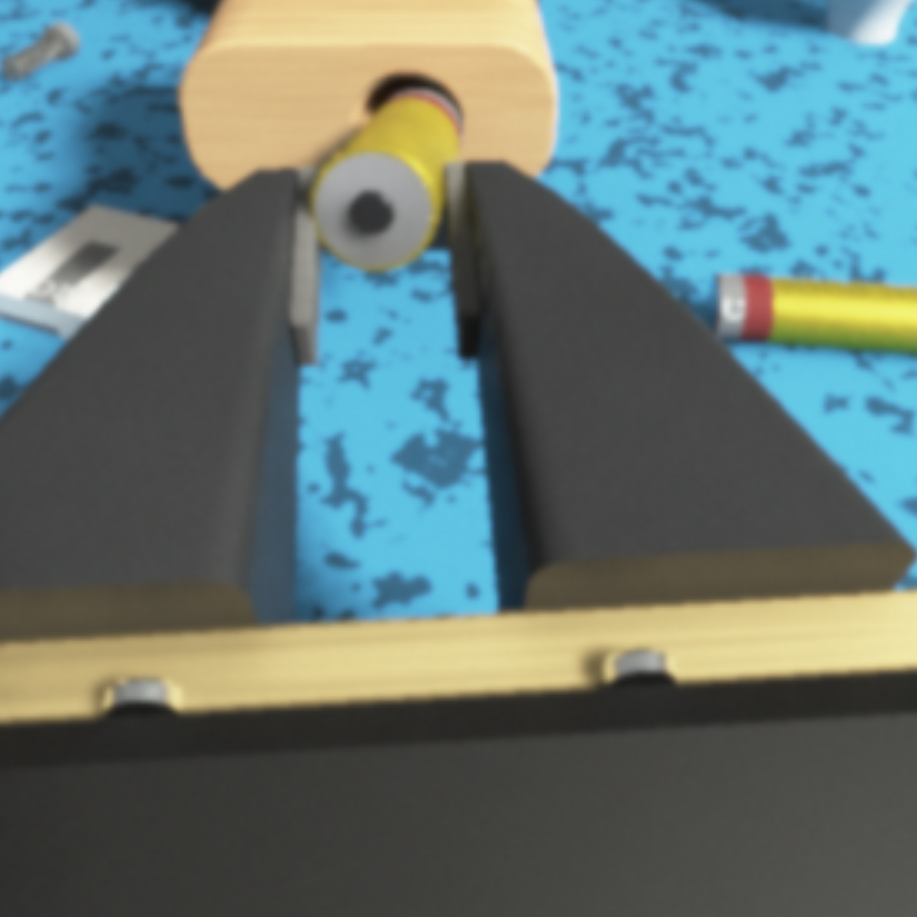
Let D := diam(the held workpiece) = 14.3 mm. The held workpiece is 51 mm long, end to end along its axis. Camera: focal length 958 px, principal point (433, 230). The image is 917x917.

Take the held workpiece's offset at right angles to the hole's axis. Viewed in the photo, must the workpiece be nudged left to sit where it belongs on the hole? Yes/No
Yes

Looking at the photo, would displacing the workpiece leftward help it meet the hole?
Yes

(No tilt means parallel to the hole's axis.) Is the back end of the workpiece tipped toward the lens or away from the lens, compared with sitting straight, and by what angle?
Toward the lens, 18°

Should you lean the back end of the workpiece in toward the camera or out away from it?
away

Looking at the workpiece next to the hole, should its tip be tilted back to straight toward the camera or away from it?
Its tip should be tilted back toward the camera.

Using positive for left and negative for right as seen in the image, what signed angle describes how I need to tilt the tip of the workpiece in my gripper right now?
6°

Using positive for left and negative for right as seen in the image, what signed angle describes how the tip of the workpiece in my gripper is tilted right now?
-6°
